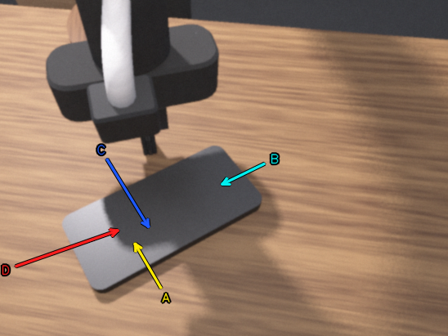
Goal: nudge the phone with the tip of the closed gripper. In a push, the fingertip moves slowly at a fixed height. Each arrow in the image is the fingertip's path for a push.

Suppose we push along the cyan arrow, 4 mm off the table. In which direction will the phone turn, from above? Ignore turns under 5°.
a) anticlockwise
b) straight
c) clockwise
b
